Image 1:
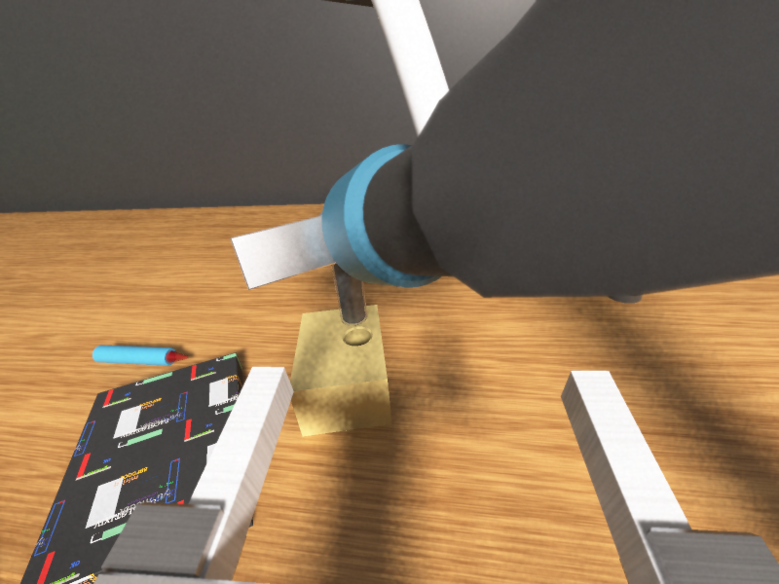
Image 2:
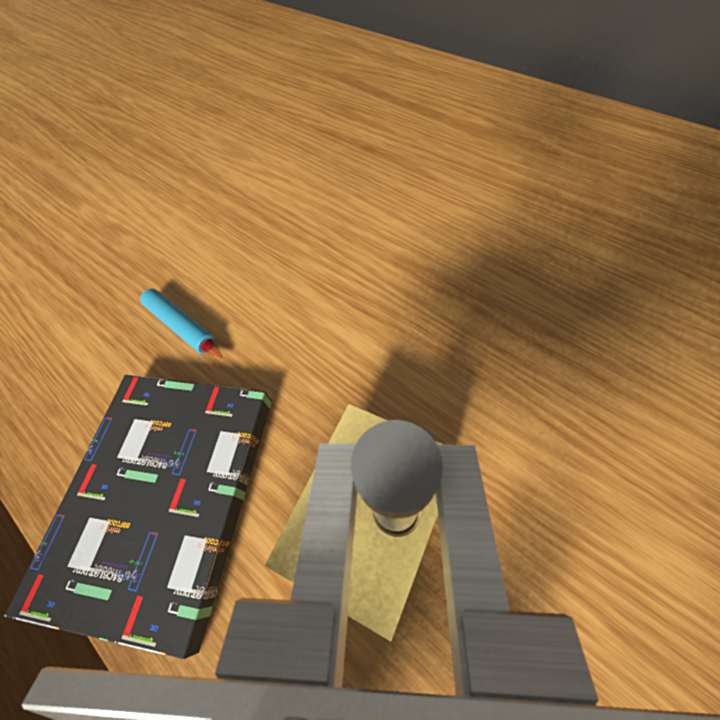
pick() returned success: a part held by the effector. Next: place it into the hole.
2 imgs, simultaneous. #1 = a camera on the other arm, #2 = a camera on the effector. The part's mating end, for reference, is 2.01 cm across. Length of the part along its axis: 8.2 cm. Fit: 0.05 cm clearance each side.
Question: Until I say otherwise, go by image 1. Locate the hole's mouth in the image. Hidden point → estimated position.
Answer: (357, 335)
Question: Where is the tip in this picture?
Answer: (354, 318)
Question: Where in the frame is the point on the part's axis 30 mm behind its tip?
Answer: (349, 284)
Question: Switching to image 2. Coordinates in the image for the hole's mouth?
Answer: (396, 510)
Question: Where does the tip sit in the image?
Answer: (395, 506)
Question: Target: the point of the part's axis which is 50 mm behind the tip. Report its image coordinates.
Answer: (395, 486)
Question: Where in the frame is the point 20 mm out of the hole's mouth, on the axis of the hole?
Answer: (396, 504)
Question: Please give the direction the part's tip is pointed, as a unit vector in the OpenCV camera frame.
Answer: [0.08, 0.48, 0.88]
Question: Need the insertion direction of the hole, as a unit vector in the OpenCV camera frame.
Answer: [0.08, 0.48, 0.88]
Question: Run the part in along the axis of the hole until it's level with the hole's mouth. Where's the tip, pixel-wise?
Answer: (395, 511)
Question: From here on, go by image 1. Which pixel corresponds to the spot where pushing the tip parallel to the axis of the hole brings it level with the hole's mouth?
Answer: (357, 336)
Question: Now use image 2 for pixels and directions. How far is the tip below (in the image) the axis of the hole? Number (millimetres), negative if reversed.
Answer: 0.6
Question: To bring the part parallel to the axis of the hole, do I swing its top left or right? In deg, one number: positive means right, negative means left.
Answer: 0
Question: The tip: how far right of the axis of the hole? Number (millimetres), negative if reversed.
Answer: -0.6
